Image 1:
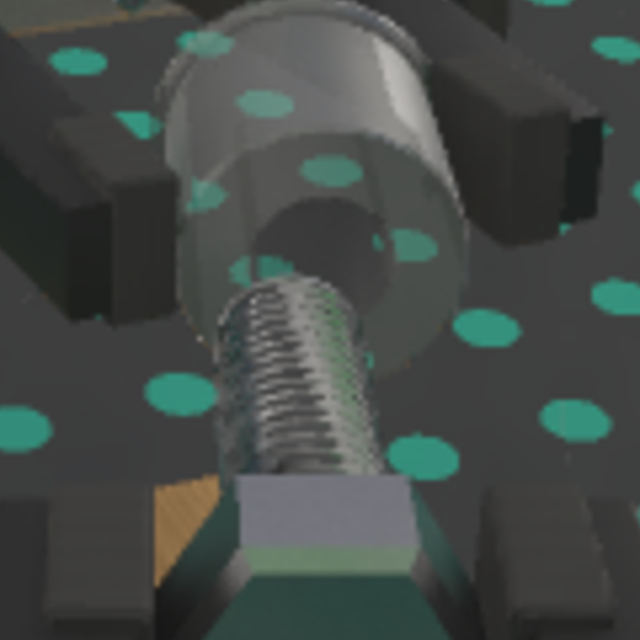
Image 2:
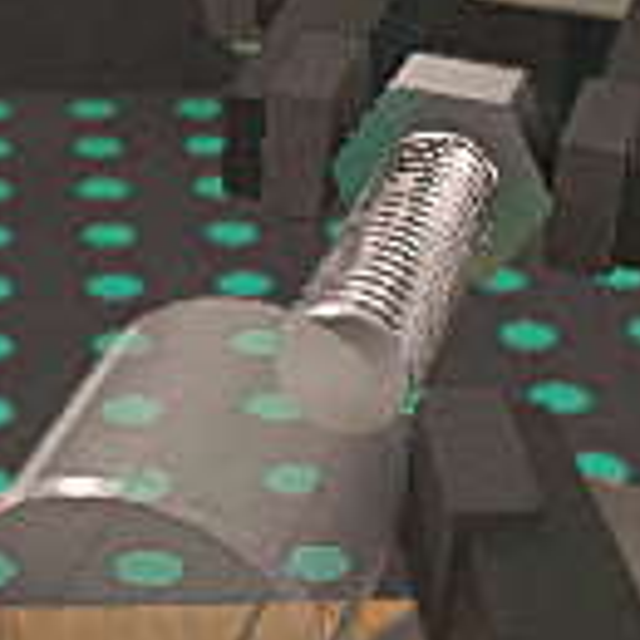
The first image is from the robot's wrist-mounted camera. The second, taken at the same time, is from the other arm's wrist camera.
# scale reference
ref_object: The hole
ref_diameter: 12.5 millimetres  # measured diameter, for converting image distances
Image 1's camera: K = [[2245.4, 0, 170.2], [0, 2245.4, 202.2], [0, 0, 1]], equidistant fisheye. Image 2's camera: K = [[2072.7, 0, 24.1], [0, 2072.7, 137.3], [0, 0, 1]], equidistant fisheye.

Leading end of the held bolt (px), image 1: (287, 338)
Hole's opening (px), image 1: (322, 264)
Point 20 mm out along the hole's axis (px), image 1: (345, 385)
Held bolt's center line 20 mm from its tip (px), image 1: (302, 475)
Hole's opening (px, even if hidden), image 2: (249, 445)
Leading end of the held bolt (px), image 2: (342, 372)
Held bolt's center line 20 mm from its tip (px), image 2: (403, 257)
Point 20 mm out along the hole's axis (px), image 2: (319, 316)
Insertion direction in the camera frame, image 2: [-0.38, 0.40, -0.83]
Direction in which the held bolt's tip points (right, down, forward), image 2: [-0.39, 0.40, -0.83]
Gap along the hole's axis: 12.4 mm
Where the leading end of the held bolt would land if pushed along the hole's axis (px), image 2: (299, 456)
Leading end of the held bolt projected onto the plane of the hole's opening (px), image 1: (276, 265)
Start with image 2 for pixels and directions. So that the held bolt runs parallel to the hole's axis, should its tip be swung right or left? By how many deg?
1.0° right
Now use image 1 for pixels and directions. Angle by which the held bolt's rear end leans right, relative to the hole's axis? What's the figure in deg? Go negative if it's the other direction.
-1.0
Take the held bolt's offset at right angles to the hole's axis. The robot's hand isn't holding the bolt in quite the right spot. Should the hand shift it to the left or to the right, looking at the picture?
It should shift it to the right.
